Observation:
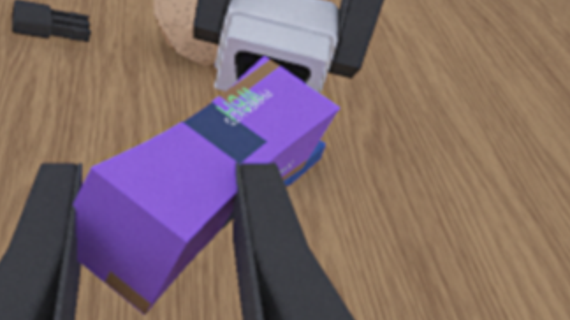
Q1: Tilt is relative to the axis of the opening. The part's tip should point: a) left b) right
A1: a
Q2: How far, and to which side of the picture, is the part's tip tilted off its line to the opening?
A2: 20° to the right
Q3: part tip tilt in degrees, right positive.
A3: 20
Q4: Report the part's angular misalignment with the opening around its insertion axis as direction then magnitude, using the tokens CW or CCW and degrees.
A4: CW 13
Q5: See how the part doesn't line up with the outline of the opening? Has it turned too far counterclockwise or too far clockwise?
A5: clockwise
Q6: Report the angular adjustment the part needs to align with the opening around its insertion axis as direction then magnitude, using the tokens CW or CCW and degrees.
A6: CCW 13
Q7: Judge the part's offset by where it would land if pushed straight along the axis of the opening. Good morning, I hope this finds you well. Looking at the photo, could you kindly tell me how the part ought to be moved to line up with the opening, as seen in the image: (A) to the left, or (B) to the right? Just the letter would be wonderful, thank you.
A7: A
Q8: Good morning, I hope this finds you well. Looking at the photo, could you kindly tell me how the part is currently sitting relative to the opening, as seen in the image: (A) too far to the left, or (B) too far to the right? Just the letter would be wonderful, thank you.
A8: B
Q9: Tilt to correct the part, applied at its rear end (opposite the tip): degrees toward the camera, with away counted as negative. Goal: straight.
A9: -4°
